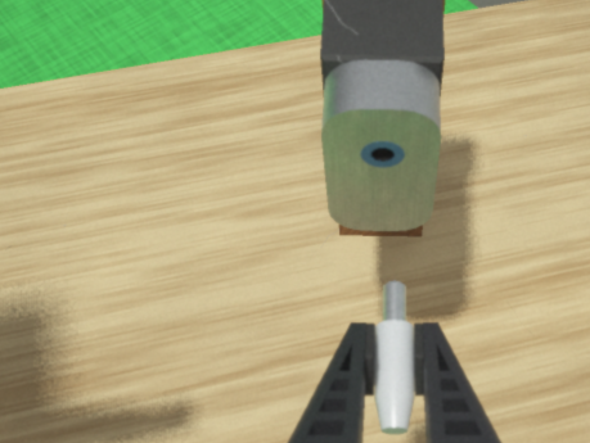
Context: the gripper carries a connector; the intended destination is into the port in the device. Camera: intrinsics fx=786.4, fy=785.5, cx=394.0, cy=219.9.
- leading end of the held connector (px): (394, 284)
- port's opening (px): (382, 154)
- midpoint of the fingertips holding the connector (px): (394, 341)
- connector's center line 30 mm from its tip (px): (394, 409)
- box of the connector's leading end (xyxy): [386, 280, 402, 288]
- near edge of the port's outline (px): (382, 147)
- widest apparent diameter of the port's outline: 24 px
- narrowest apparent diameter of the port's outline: 14 px
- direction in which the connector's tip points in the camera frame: [0.00, -0.85, 0.52]
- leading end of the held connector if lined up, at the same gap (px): (380, 269)

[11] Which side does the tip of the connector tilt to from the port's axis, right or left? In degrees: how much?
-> 0°

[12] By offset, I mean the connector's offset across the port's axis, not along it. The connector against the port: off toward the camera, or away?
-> away

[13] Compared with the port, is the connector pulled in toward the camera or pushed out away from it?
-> Pushed out

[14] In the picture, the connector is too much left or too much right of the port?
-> Too much right

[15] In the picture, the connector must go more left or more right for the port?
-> More left
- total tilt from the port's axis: 0°
